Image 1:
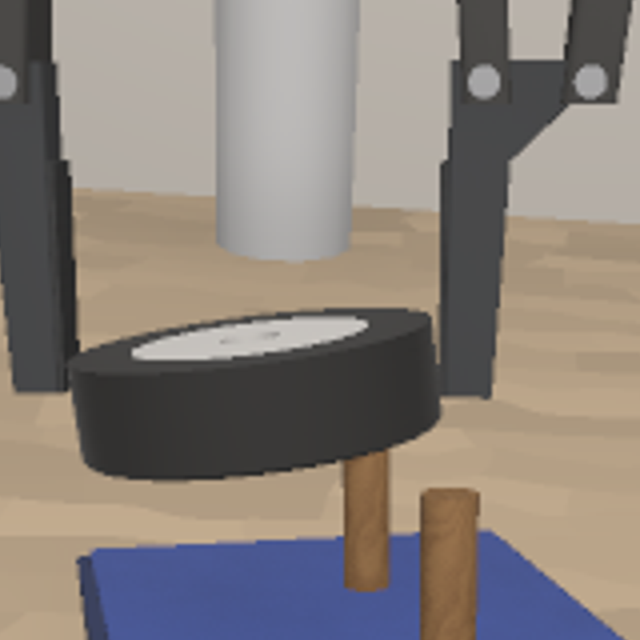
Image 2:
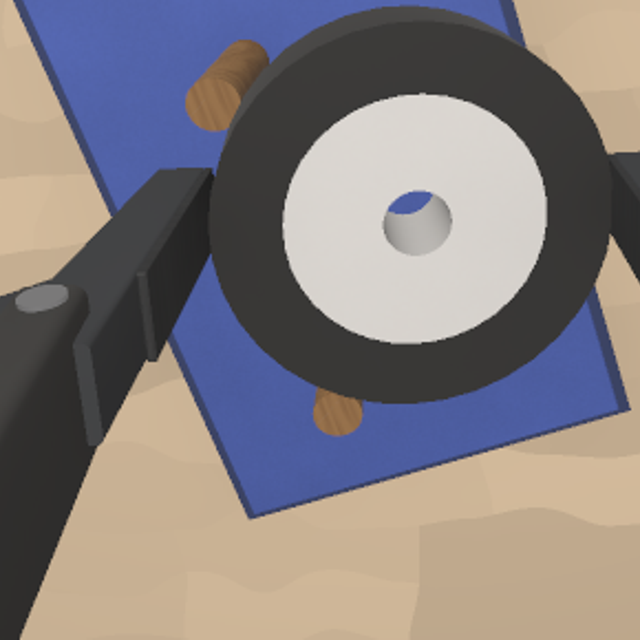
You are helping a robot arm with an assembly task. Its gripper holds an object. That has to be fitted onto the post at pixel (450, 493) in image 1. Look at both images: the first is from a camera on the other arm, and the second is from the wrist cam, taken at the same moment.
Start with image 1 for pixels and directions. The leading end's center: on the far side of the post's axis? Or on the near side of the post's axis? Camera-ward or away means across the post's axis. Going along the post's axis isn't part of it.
Far side
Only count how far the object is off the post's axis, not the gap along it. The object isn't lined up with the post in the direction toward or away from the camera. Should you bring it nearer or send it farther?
Nearer
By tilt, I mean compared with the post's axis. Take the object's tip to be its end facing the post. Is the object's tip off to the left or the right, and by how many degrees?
The right, 7°
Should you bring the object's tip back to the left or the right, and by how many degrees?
The left, 7°
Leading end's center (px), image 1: (263, 437)
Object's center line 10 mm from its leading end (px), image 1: (254, 375)
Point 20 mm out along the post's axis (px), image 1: (452, 360)
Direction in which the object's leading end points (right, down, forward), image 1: [0.11, 0.95, 0.29]
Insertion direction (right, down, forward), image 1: [0.00, 0.96, 0.28]
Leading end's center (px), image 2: (404, 185)
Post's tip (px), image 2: (213, 104)
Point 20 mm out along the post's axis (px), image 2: (183, 144)
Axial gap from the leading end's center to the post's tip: 5.7 mm
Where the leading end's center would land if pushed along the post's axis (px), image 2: (404, 173)
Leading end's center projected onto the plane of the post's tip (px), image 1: (263, 473)
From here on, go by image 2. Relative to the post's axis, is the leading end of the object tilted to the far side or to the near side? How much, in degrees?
Far side, 3°
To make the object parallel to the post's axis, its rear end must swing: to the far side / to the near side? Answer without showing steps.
Far side
